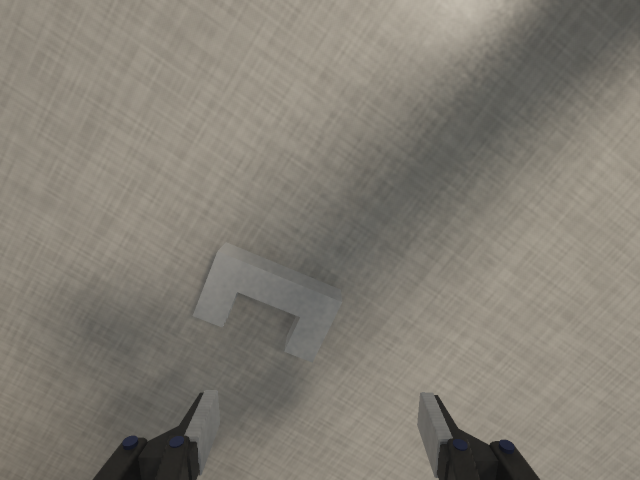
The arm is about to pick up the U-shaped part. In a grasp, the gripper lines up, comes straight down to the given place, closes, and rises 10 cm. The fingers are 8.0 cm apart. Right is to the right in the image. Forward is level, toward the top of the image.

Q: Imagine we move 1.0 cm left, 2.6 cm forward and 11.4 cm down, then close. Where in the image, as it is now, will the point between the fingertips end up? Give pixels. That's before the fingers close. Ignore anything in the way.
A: (305, 258)

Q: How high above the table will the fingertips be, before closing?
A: 0.8 cm

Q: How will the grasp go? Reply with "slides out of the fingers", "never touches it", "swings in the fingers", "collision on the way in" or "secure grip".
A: collision on the way in

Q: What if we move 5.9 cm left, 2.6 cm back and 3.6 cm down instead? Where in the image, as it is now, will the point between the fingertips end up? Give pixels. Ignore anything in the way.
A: (204, 401)

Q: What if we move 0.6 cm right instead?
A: (334, 407)

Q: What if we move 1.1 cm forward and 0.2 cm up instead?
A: (318, 387)

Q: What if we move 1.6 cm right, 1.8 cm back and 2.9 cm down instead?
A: (352, 398)

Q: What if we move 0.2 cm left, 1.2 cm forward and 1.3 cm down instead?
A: (314, 362)

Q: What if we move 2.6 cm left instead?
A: (253, 407)

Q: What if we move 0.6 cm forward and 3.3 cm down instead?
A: (319, 350)

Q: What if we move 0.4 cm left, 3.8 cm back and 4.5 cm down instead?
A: (312, 409)
